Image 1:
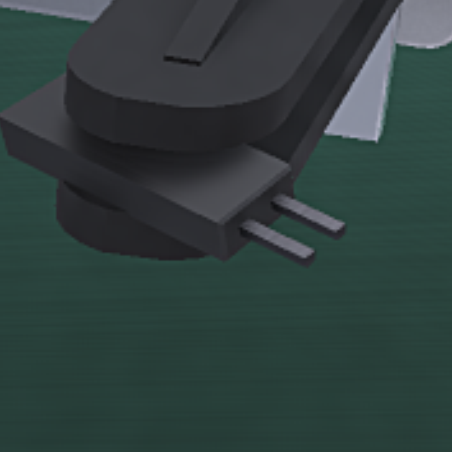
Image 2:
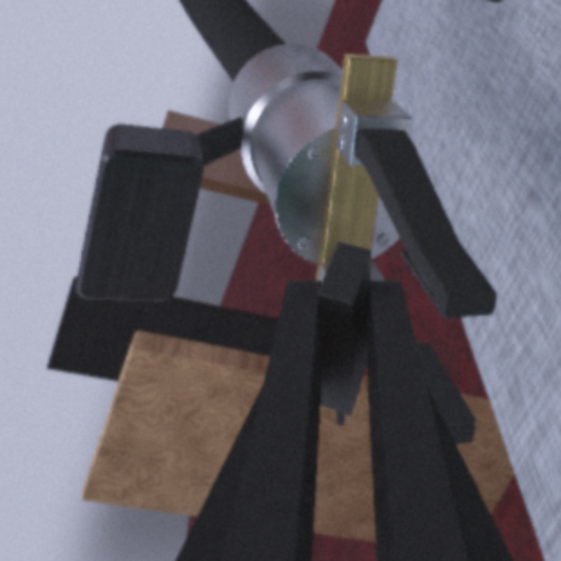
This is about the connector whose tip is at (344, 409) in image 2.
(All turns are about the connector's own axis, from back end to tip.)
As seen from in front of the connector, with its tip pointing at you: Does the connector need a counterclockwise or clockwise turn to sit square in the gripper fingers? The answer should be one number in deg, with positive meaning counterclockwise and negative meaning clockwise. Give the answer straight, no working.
-18

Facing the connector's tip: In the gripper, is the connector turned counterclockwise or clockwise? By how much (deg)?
counterclockwise, 18 degrees

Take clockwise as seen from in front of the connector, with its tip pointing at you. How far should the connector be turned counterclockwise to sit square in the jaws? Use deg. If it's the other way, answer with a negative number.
-18
